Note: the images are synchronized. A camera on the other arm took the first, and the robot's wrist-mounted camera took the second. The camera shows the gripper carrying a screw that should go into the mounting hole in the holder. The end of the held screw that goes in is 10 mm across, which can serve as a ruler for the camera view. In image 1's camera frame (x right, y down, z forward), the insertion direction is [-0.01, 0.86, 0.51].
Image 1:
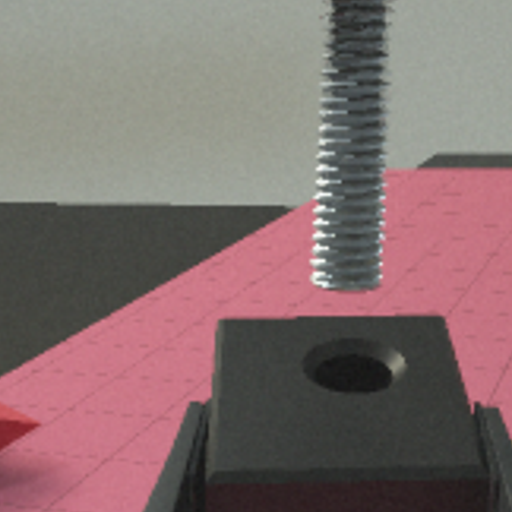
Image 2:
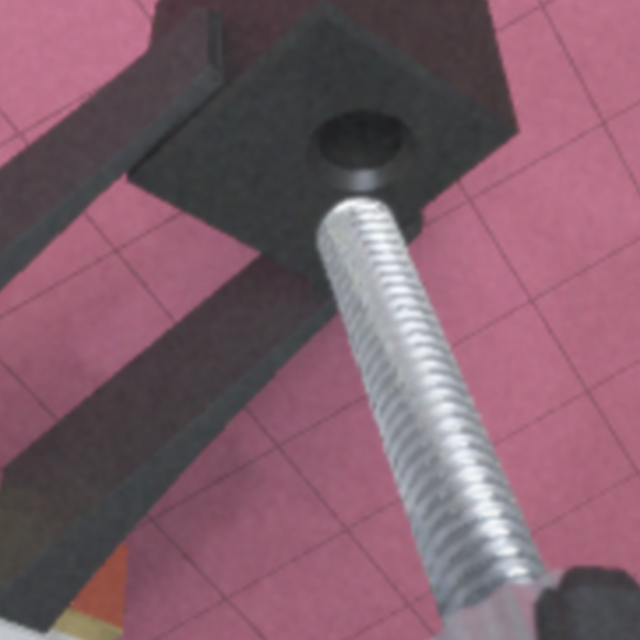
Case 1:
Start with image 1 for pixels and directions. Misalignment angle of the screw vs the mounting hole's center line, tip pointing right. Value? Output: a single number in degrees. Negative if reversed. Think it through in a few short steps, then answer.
Tip at [346, 284]
30 mm back along its center line: [356, 58]
If it were straight, that would be at [351, 68]
The difference has a component of 4.8 px right
At about 7.94 px/mm, that's 4.8 / 7.94 = 0.6 mm
Its tail end leans asin(0.6 / 30) = 1° that way, so its tip points left
So: -1

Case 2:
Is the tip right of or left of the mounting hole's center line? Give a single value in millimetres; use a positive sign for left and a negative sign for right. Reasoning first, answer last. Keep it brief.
Tip at [346, 284], mounting hole at [354, 364]
Gap along the axis ≈ 13.4 mm
Pushed straight in, it lands at [344, 367]
Its miss has a component of 9.6 px left
Scale that way ≈ 6.98 px/mm
Offset = 9.6 / 6.98 = 1.4 mm
So: +1.4

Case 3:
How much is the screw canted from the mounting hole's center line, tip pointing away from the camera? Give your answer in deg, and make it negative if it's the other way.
-15
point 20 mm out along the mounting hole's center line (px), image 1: [357, 238]
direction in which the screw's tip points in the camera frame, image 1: [-0.04, 0.96, 0.27]
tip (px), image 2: [355, 229]
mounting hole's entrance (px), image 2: [361, 151]
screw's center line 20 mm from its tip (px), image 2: [401, 352]
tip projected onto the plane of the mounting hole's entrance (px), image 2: [350, 149]
